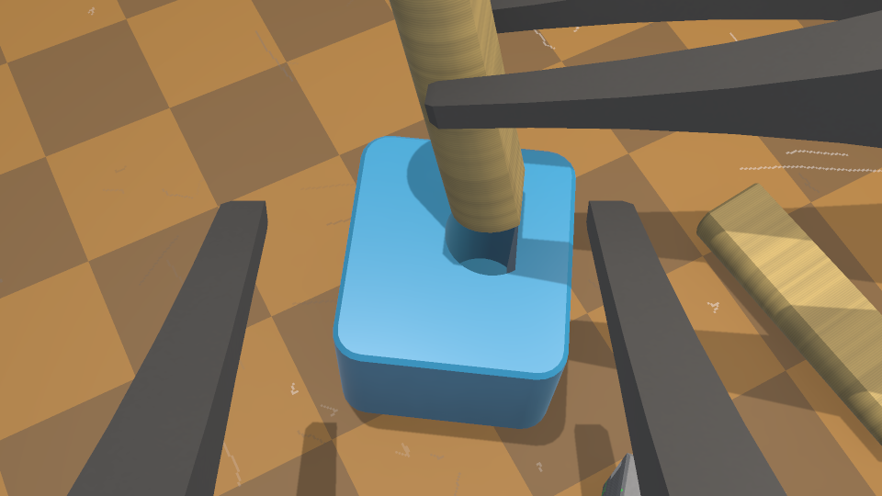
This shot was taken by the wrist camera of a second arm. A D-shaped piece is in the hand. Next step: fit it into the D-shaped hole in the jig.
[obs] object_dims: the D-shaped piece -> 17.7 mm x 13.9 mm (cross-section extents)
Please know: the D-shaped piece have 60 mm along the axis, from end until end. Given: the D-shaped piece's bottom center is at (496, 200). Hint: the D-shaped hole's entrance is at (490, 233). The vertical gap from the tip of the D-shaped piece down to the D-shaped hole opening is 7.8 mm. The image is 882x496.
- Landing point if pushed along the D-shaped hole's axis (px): (493, 220)
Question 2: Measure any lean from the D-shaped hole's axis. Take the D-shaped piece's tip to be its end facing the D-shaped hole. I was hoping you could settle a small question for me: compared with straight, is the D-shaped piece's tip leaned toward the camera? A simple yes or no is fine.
Yes
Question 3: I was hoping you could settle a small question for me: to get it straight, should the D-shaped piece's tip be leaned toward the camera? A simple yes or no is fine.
No
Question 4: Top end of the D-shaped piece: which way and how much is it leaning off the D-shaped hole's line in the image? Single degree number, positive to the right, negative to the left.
-16°
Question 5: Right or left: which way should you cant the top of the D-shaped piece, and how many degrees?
Right, 16 degrees
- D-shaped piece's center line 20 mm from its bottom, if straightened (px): (506, 142)
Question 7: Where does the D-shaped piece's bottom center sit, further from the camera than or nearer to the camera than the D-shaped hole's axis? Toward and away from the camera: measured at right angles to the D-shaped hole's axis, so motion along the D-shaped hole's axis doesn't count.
Further
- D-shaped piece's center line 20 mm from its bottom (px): (477, 121)
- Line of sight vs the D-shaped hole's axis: 28°
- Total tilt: 21°
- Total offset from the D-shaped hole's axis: 3 mm
